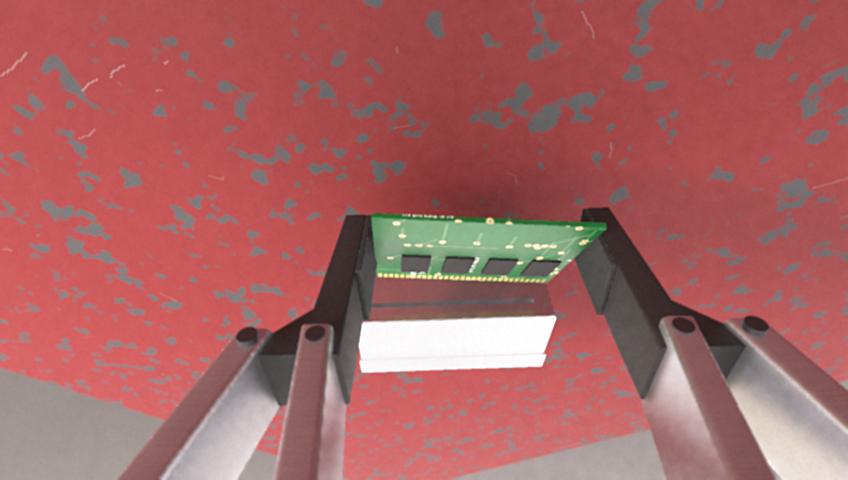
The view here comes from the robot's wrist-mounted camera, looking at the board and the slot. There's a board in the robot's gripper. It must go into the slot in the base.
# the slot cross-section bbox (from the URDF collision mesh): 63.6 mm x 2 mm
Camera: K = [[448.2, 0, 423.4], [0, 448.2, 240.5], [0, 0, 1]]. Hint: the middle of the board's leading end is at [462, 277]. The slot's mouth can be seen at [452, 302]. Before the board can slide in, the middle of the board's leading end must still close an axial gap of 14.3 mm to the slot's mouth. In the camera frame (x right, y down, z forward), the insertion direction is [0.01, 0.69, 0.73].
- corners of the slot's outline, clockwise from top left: [373, 303], [531, 298], [532, 302], [373, 307]
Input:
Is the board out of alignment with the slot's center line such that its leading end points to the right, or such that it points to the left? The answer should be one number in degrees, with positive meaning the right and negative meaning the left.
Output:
-7
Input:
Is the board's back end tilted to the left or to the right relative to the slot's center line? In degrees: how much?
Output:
7 deg right
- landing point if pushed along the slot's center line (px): [460, 300]
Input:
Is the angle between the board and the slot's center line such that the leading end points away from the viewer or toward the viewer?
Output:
away
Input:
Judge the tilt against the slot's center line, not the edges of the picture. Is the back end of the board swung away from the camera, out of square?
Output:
No
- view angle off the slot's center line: 36 deg
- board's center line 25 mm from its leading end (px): [474, 254]
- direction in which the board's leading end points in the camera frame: [-0.07, 0.38, 0.92]
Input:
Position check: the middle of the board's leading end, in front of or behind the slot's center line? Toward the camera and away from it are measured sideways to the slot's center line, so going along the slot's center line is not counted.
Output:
behind
